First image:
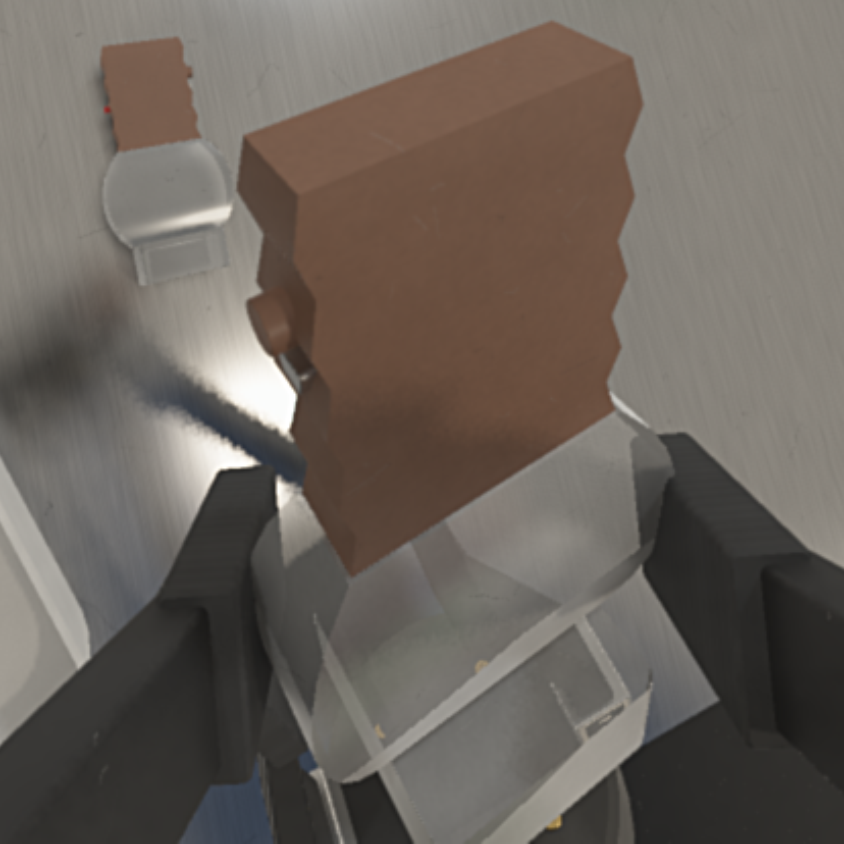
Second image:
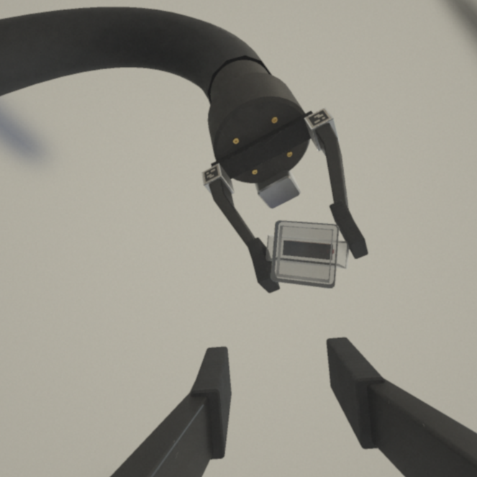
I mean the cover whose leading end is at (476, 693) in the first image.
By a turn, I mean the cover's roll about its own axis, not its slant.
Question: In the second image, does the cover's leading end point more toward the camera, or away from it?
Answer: Toward
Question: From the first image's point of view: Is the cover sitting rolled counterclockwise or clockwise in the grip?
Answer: Counterclockwise
